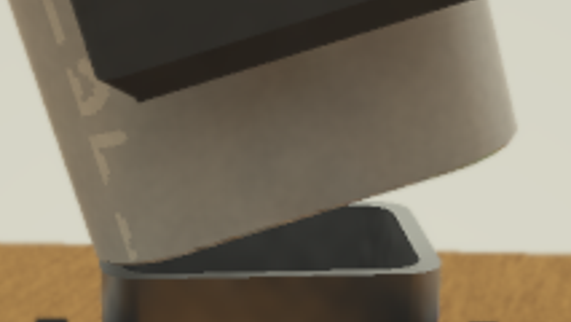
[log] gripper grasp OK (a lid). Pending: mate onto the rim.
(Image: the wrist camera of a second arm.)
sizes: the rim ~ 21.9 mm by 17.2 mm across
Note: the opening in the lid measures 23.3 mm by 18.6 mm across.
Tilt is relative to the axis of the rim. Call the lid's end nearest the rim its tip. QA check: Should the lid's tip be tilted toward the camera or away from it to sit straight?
The tip should be tilted 2° toward the camera.
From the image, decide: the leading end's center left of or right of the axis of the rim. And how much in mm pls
right, 2.1 mm
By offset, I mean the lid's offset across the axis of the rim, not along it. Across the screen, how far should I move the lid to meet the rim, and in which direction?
2.1 mm to the left
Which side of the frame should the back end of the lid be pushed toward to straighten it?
Right
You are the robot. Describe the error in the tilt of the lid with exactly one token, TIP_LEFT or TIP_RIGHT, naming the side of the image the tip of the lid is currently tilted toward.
TIP_RIGHT
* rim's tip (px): [263, 237]
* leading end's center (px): [295, 167]
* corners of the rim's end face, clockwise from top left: [97, 205], [404, 200], [448, 272], [100, 280]
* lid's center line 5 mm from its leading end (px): [274, 94]
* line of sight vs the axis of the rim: 74 degrees
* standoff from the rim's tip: 4.7 mm
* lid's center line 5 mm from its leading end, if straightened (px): [296, 91]
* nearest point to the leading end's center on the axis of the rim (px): [263, 168]
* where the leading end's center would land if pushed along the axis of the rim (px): [294, 236]
